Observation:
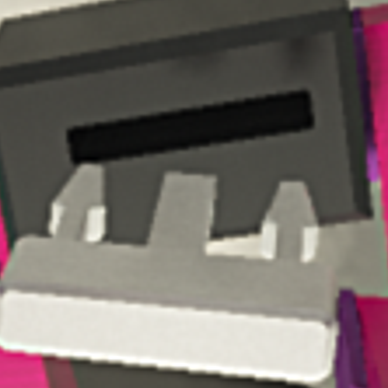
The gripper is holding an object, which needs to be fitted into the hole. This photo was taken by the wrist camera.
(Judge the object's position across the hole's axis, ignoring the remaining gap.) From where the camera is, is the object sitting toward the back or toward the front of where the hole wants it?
back
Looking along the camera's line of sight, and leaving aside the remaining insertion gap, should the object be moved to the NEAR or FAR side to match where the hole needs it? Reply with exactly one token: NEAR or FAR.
NEAR
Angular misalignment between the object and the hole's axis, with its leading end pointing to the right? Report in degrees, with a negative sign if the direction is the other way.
1.4
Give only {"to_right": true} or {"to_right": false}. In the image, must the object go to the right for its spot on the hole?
{"to_right": false}
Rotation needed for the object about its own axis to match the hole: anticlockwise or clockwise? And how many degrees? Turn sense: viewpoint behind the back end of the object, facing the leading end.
Anticlockwise, 13.8°
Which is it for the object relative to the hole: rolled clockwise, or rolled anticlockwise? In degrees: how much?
Clockwise, 13.8°
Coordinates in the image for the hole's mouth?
[188, 128]
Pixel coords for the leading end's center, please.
[189, 192]
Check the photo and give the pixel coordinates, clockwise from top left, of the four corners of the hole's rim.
[64, 128], [310, 88], [315, 129], [71, 167]
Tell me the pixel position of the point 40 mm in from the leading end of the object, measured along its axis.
[162, 319]
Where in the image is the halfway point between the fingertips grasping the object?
[164, 301]
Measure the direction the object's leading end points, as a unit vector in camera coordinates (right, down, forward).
[0.24, -0.44, 0.87]
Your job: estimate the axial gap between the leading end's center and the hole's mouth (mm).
10.9 mm
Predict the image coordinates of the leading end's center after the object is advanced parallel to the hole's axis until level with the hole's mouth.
[193, 164]
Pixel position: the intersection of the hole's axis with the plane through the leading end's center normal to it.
[184, 155]
